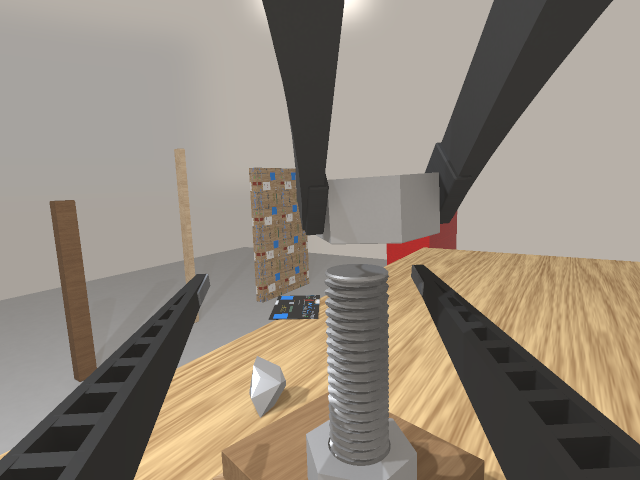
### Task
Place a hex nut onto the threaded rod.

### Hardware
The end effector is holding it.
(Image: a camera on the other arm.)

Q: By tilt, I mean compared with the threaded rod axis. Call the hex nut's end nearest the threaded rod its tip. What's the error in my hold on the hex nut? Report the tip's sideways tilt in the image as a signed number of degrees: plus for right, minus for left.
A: 2°
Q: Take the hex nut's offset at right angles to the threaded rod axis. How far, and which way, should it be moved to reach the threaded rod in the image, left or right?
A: 6.9 mm left
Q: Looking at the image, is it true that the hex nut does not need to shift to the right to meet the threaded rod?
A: Yes
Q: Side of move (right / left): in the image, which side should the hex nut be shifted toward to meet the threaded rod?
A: Left
